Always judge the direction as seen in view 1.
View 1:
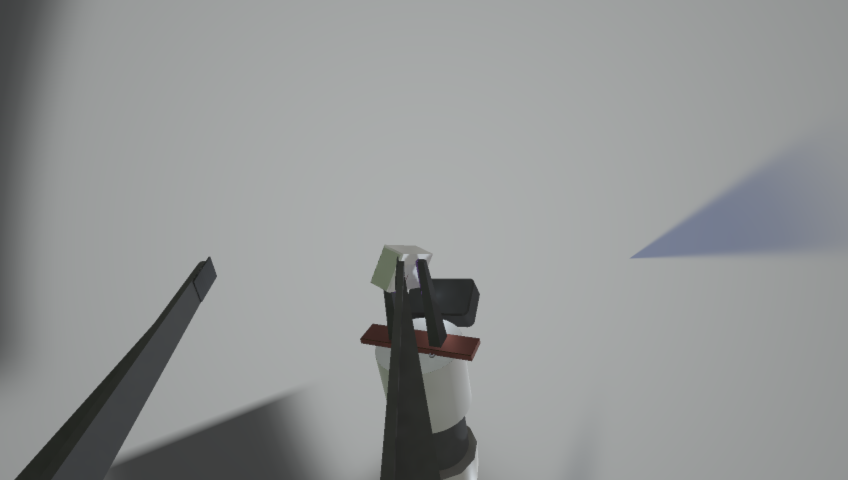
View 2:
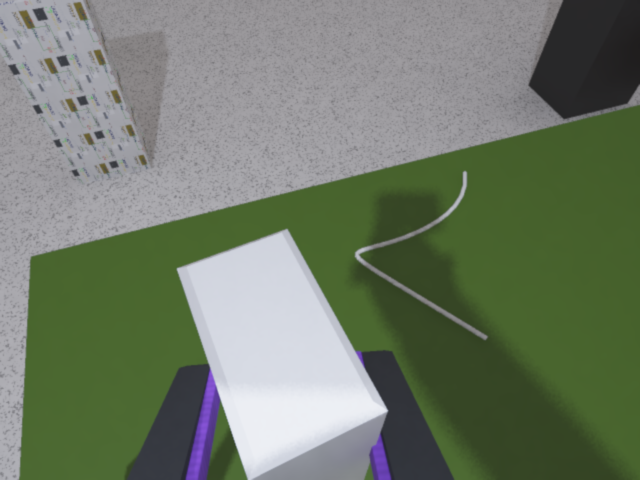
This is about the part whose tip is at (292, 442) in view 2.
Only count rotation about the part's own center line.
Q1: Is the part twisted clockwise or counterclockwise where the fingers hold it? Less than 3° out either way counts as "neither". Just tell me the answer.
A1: Clockwise
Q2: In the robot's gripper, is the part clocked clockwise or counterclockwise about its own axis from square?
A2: Clockwise
